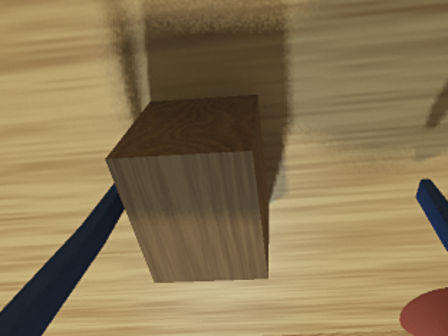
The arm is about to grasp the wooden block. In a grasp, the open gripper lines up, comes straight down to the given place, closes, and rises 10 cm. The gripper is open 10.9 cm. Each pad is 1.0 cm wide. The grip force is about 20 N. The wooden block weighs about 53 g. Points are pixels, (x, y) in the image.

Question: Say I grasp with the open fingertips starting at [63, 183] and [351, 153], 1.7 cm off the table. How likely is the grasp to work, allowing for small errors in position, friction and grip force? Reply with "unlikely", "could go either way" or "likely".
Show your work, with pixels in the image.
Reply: Way in: clear.
The fingers overlap it by 2.0 cm from their tips.
Width at the pads: 4.2 cm
Once gripped, the pads press on it head-on.
Weight: about 53 g
Center of mass: [207, 187], 0.8 cm horizontally from the middle of where it's gripped
The pads can hold that.
Answer: likely
